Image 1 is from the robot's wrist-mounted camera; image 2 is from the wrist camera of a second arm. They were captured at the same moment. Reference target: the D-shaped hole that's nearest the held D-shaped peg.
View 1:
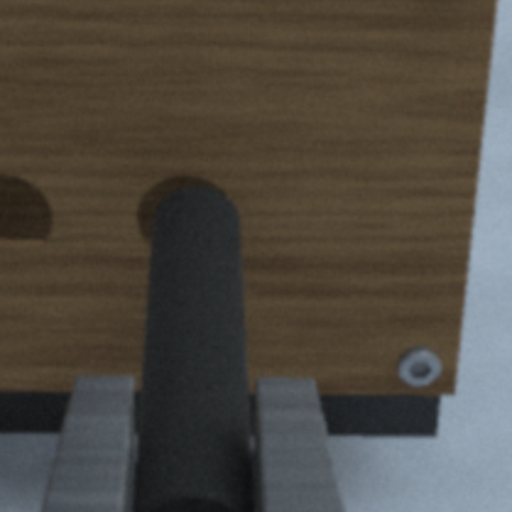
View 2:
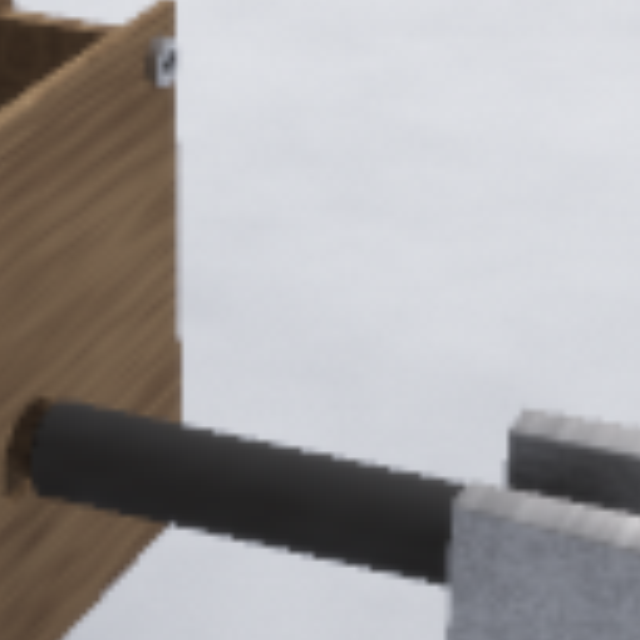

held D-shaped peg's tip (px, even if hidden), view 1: (196, 222)
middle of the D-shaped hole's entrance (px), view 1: (185, 220)
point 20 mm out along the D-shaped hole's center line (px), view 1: (183, 302)
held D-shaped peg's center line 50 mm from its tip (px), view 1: (193, 474)
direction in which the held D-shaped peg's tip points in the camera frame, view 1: [0.01, -0.44, 0.90]
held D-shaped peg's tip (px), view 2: (51, 449)
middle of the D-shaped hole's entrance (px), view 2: (31, 455)
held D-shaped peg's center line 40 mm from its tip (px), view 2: (401, 525)
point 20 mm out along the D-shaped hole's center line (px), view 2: (202, 493)
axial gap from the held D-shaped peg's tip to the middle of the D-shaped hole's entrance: 1.6 mm
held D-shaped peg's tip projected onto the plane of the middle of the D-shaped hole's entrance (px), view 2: (37, 446)
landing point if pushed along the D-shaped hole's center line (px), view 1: (196, 216)
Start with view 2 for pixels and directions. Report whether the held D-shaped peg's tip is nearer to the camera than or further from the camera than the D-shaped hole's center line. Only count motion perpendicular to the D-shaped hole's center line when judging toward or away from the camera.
further
